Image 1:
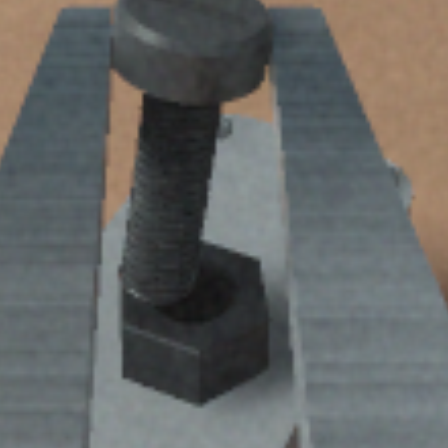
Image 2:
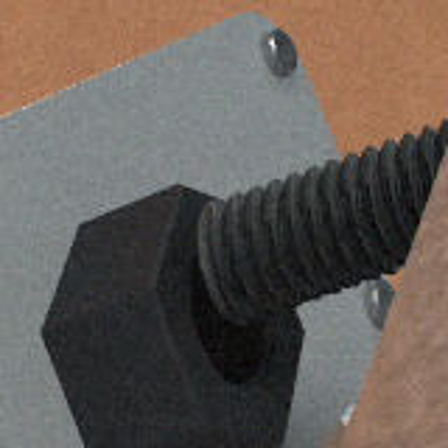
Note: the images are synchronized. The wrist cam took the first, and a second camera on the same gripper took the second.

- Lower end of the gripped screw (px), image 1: [157, 280]
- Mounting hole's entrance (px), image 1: [192, 290]
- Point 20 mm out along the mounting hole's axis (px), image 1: [193, 173]
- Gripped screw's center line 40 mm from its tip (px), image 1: [194, 16]
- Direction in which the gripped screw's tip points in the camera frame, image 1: [-0.12, 0.88, 0.45]
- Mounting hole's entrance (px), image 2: [234, 312]
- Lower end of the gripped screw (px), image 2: [223, 264]
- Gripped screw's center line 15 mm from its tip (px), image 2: [403, 202]
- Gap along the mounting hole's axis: 1.9 mm
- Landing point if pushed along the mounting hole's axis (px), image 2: [202, 272]
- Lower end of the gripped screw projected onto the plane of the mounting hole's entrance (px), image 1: [157, 291]

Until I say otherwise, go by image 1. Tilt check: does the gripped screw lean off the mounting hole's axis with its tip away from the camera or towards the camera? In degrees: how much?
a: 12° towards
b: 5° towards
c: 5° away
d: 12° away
b

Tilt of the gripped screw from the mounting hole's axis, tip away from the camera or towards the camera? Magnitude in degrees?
Towards, 5°

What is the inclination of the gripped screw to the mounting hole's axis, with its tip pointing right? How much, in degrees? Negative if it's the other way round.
-7

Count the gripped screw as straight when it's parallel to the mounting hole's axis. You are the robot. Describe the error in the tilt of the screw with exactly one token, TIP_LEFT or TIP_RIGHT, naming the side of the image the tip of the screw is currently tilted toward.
TIP_LEFT

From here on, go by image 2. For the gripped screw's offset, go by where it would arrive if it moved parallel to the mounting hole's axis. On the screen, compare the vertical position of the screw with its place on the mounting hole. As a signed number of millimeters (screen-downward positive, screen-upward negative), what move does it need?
+3.7 mm
